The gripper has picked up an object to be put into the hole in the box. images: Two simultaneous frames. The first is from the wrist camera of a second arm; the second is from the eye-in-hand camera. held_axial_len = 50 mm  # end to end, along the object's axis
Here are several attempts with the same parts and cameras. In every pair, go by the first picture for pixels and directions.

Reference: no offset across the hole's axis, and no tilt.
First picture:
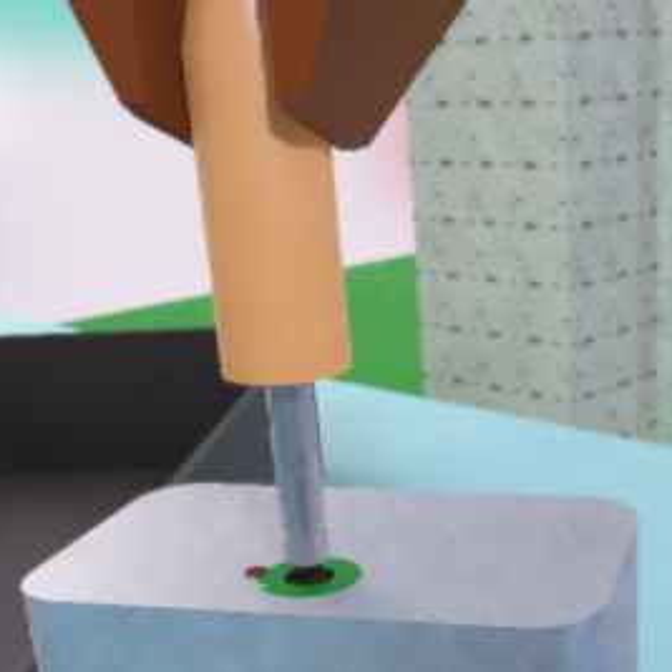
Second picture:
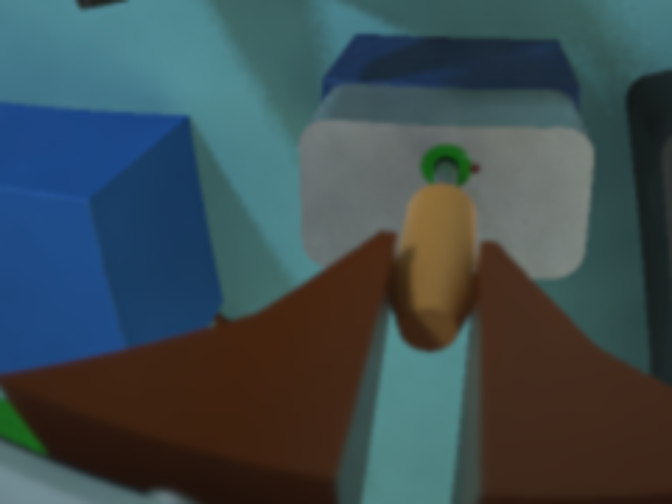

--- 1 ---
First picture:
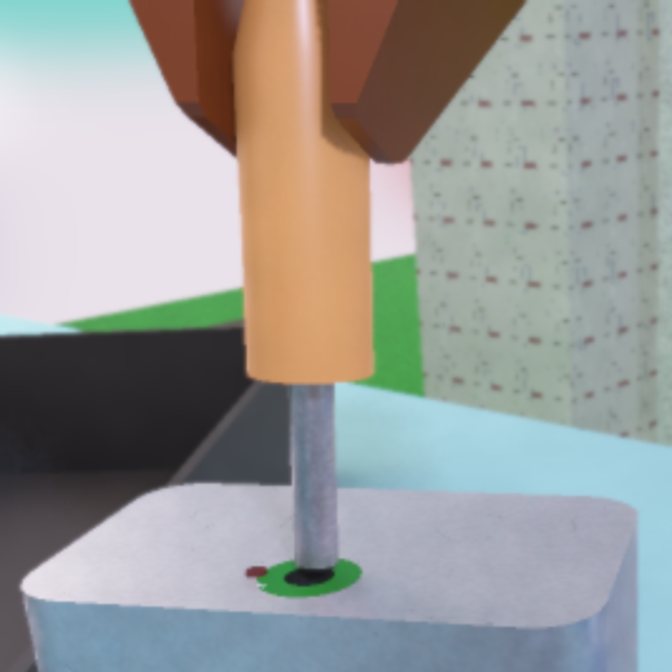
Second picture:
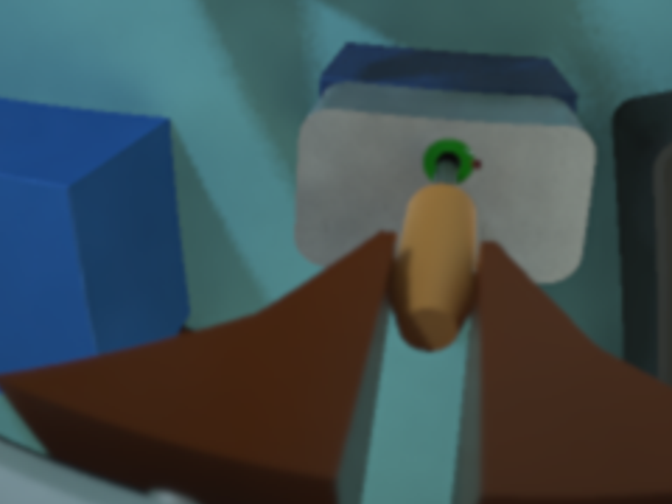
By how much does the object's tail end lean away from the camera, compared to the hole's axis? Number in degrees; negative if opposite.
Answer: 3
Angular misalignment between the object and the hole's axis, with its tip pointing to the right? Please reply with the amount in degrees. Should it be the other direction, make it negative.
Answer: -4
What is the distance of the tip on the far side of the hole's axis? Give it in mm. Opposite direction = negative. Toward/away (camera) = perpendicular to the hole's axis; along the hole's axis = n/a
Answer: 1
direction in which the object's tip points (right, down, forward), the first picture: [-0.02, 0.94, 0.33]

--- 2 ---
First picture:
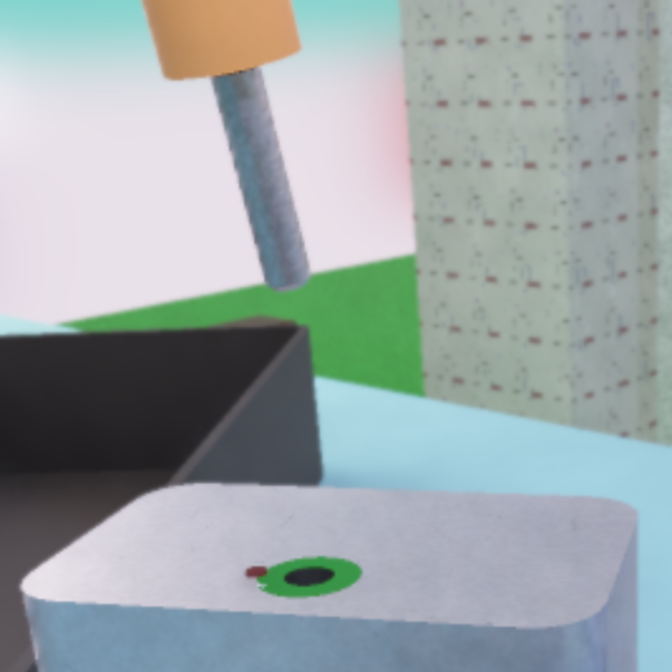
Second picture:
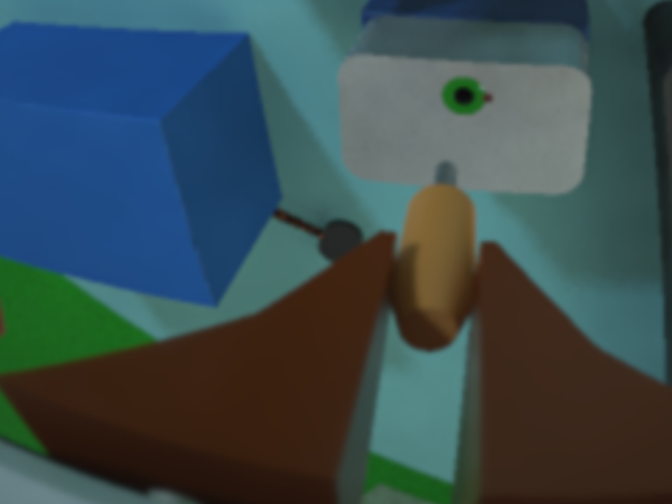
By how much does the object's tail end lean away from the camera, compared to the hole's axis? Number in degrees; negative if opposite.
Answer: -7
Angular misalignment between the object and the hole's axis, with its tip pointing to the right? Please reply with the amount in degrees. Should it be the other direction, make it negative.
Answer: 8
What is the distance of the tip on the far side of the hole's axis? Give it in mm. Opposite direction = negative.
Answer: 2
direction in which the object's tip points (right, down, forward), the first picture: [0.17, 0.84, 0.52]

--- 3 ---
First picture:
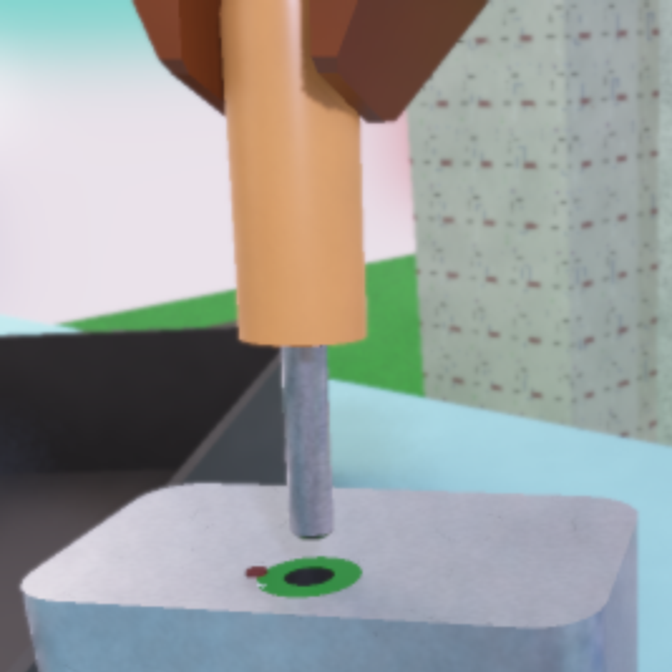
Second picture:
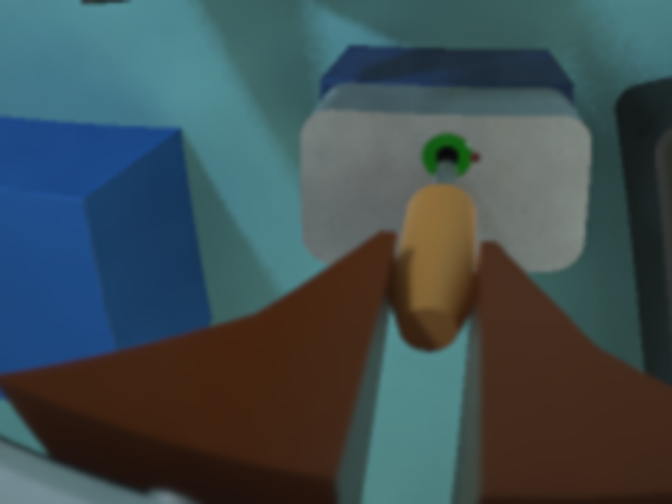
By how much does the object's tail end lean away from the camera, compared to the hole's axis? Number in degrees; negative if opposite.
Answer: 3
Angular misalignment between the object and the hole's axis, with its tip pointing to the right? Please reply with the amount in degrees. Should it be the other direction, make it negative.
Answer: -3
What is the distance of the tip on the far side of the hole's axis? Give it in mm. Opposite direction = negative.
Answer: 1
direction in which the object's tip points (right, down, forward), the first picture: [0.00, 0.94, 0.33]

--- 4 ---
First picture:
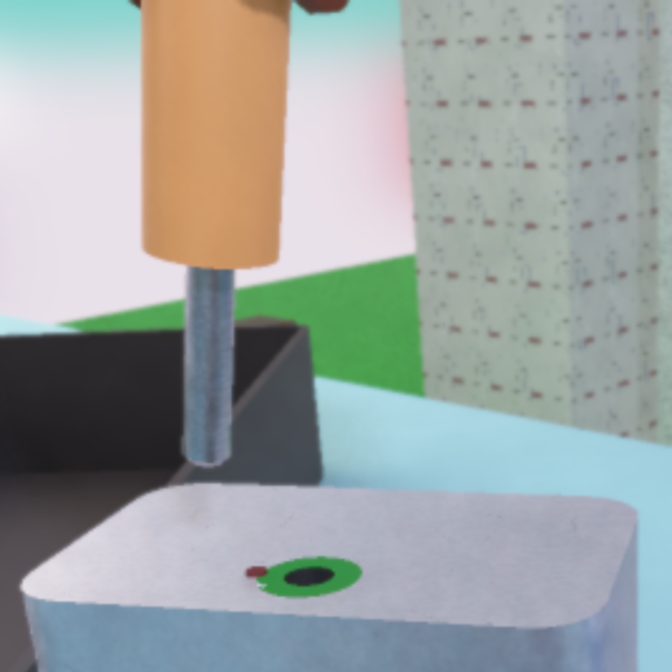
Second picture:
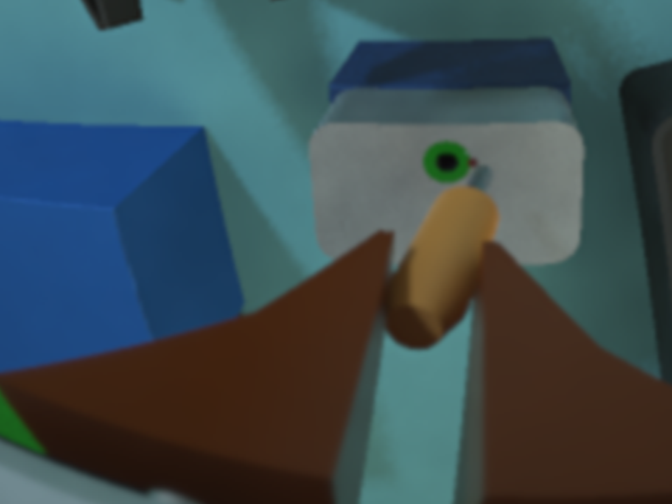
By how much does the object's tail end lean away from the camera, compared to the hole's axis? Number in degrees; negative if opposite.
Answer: -5
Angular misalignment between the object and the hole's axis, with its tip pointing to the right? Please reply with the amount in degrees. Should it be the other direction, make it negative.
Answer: -9
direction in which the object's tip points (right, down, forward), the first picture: [-0.12, 0.89, 0.44]
